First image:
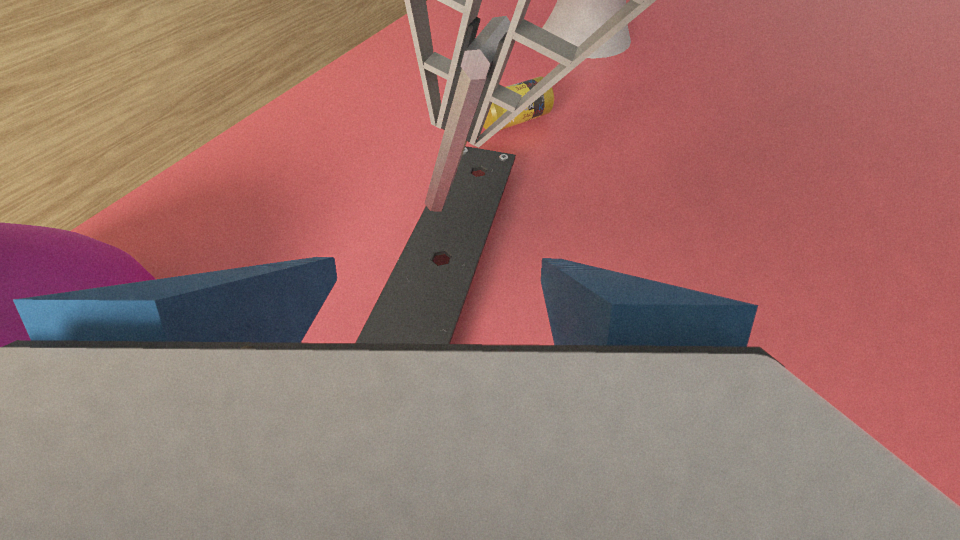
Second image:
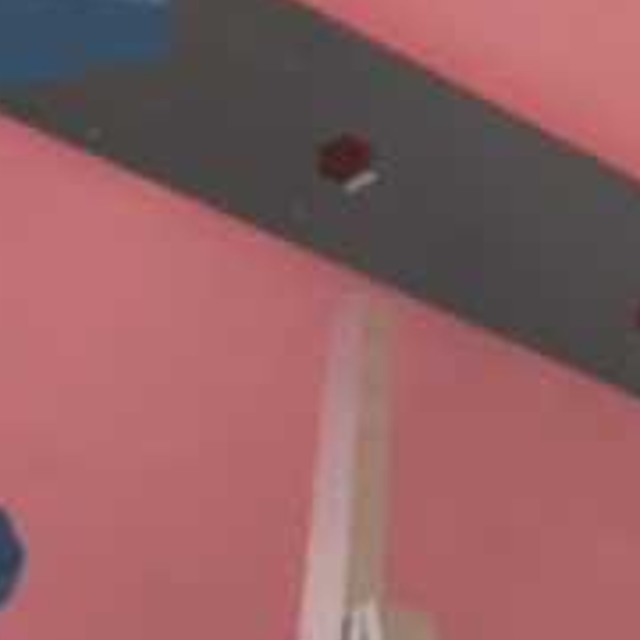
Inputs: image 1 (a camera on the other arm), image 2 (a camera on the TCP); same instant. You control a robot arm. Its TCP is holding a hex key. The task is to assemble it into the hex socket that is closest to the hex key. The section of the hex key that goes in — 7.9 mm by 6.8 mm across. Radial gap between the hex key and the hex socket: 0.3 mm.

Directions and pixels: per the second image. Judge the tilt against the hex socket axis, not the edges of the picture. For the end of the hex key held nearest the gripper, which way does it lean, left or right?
left
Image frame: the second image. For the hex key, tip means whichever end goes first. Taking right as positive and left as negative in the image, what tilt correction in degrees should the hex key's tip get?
-9.5°
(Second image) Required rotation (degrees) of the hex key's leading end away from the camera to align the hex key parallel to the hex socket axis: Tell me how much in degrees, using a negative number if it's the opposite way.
15.0
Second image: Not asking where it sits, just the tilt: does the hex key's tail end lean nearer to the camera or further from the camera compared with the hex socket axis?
Further
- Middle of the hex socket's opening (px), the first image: (441, 257)
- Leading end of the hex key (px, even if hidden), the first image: (434, 205)
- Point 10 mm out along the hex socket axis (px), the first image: (439, 242)
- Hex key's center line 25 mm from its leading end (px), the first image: (450, 153)
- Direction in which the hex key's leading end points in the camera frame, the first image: [-0.30, 0.53, 0.80]
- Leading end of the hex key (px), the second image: (362, 307)
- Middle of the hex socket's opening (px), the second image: (345, 163)
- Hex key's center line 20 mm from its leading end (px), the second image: (350, 485)
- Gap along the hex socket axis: 31 mm
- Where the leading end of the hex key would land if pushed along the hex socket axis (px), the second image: (345, 163)
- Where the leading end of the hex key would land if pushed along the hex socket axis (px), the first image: (441, 257)
